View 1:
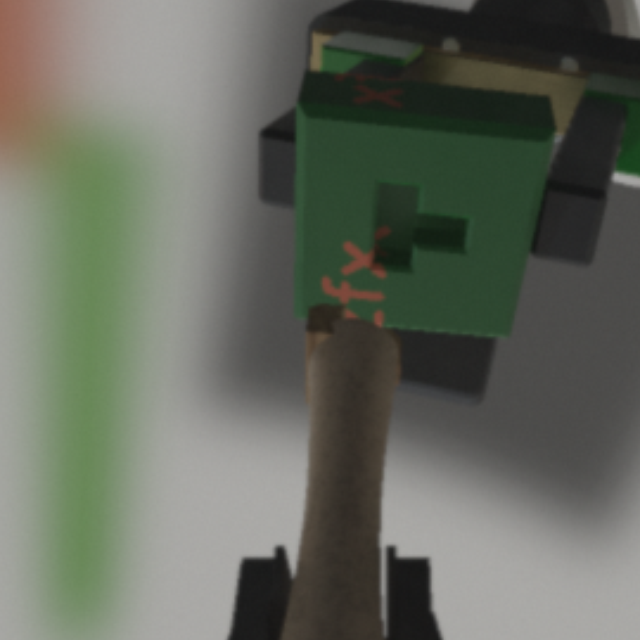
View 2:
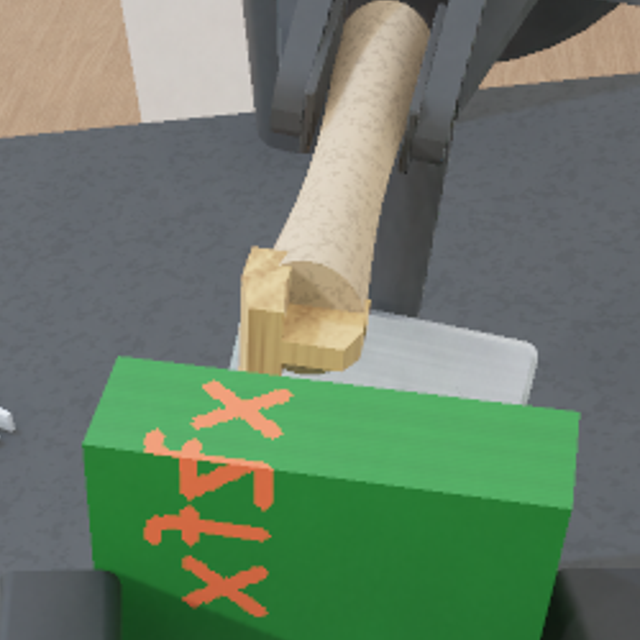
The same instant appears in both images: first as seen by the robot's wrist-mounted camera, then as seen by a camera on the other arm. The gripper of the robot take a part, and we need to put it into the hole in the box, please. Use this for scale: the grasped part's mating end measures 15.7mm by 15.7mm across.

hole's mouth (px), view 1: [421, 231]
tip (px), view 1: [355, 334]
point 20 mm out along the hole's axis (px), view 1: [420, 290]
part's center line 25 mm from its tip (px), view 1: [348, 436]
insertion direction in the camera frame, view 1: [0.02, -0.72, 0.70]
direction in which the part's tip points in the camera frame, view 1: [0.01, -0.74, 0.67]
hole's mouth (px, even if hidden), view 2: [342, 548]
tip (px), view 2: [294, 354]
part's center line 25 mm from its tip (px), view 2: [329, 238]
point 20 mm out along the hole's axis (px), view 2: [367, 436]
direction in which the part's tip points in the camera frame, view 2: [-0.25, 0.76, -0.60]
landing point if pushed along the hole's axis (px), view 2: [250, 512]
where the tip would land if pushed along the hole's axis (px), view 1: [364, 242]

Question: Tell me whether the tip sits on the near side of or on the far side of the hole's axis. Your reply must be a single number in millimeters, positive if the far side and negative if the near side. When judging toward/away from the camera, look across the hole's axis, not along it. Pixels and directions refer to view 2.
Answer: -2.2

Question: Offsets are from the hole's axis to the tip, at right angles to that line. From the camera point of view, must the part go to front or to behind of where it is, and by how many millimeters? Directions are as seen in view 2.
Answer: To behind, 2.2 mm

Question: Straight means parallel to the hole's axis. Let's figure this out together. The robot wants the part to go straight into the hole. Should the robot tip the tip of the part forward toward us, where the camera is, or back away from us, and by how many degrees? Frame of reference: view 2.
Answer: Forward toward us, 2 degrees.

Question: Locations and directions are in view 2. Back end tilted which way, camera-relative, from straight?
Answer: Toward the camera.

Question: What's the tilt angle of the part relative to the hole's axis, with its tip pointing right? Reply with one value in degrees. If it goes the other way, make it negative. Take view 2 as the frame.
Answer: -1
